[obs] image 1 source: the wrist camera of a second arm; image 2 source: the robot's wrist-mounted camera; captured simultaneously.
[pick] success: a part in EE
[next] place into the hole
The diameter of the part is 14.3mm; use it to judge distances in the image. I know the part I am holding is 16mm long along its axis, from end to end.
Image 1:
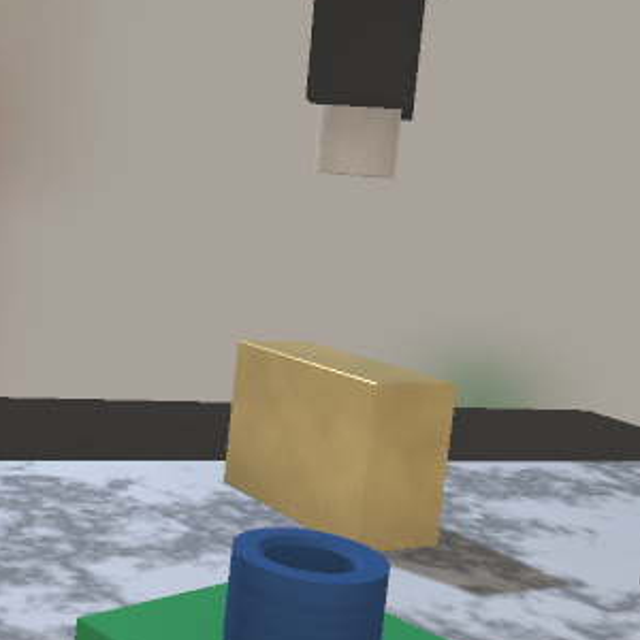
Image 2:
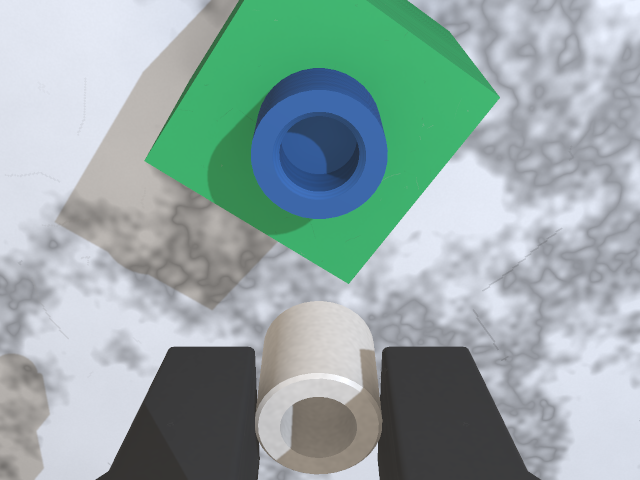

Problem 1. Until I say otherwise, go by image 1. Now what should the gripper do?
It's lined up and straight, so slide it straight in.
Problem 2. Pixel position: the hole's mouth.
[310, 553]
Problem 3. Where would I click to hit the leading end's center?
[353, 174]
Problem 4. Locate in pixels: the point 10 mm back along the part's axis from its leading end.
[359, 119]
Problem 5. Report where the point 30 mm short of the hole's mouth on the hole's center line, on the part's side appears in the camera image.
[328, 395]
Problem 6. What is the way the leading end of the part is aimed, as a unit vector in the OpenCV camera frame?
[-0.08, 0.99, 0.09]
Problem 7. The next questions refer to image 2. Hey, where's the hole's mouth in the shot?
[319, 157]
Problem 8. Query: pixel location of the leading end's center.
[318, 348]
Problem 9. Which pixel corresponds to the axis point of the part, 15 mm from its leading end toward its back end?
[318, 424]
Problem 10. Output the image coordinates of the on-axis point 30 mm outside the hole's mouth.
[320, 216]
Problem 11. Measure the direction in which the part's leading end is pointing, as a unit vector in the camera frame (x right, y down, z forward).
[0.00, -0.44, 0.90]
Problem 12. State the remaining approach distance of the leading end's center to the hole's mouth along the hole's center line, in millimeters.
71 mm
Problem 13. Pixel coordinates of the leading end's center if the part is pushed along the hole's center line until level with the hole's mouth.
[317, 157]
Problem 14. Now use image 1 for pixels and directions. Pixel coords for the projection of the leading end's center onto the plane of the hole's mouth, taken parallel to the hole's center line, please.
[310, 554]
